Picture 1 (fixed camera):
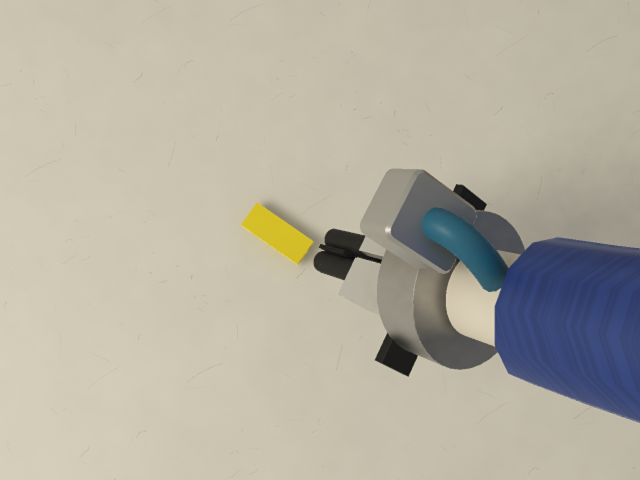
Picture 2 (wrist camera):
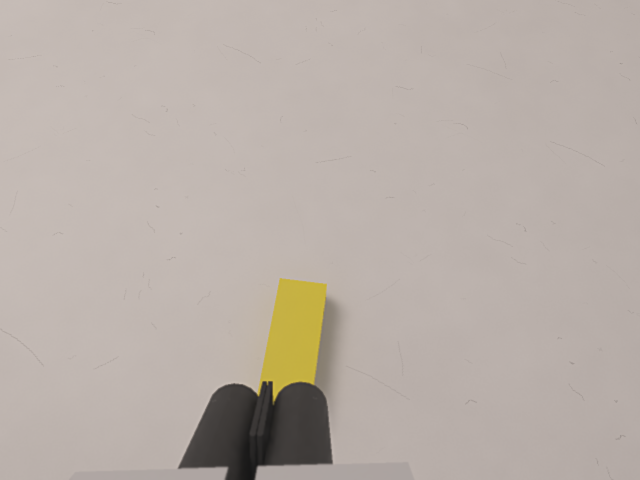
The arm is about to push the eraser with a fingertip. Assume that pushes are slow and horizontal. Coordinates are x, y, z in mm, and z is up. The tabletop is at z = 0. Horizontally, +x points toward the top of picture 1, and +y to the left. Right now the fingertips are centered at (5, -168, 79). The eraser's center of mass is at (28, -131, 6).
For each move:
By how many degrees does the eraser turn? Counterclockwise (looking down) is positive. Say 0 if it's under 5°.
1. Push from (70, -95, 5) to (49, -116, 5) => 0
